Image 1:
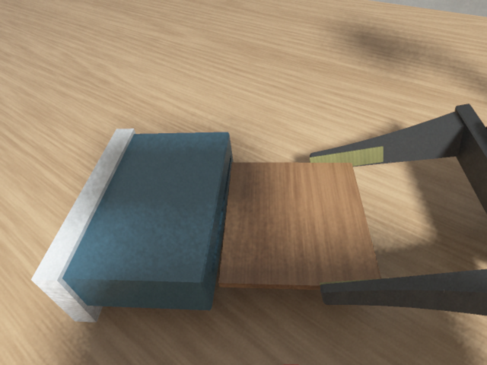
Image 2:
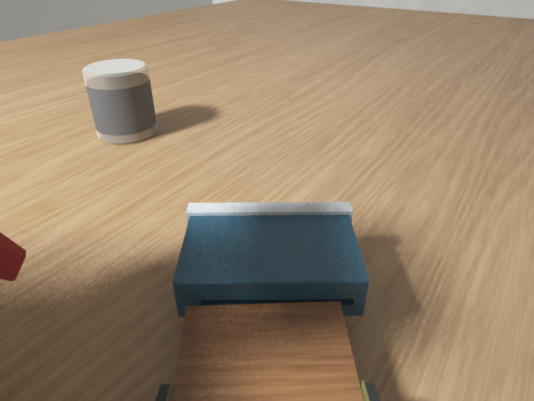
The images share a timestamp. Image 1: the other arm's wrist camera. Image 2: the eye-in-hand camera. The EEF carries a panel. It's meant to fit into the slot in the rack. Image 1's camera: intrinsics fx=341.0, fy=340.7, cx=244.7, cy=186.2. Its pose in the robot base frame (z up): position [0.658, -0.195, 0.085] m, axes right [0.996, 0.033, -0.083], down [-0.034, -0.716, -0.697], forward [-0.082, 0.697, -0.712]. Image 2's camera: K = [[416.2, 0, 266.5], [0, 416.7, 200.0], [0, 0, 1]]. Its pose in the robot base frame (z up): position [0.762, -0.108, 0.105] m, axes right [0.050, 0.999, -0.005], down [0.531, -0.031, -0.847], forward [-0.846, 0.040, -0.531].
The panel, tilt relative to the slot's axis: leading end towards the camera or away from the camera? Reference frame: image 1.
towards

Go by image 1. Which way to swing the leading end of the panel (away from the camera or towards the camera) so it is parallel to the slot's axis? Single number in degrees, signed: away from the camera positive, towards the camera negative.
3

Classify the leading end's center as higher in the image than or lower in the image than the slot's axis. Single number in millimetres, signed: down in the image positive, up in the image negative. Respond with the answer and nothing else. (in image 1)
4

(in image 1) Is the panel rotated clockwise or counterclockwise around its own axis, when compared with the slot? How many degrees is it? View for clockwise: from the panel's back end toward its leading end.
0°

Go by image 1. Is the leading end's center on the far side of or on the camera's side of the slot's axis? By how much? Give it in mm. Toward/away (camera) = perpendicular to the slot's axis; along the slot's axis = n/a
camera's side, 4 mm

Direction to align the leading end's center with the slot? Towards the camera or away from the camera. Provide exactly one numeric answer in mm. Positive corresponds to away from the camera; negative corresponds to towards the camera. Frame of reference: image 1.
4
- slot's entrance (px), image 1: [223, 205]
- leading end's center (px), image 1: [226, 215]
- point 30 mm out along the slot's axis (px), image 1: [292, 206]
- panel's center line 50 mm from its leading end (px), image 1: [347, 217]
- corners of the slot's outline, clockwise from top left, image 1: [230, 154], [231, 159], [213, 274], [211, 269]
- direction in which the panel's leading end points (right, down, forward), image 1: [-1.00, -0.01, 0.06]
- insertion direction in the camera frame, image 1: [-0.99, 0.00, 0.11]
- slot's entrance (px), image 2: [277, 302]
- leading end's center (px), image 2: [263, 305]
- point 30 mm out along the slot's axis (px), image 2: [279, 364]
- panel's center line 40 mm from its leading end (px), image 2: [267, 398]
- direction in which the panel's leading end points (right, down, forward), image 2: [-0.04, -0.57, 0.82]
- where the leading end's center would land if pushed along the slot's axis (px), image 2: [263, 302]
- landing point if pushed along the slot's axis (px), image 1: [221, 215]

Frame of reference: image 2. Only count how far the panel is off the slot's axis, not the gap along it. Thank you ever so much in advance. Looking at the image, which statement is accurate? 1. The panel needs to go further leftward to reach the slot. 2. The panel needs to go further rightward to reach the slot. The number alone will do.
2

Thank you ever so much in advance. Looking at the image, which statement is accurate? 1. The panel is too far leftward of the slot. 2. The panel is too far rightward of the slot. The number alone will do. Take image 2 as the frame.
1

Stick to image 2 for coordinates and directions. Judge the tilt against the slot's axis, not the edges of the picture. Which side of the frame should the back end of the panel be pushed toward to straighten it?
Left

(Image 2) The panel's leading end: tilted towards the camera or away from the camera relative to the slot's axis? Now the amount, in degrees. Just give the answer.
towards, 3°

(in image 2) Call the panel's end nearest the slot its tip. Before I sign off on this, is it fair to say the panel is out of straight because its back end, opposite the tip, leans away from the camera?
Yes
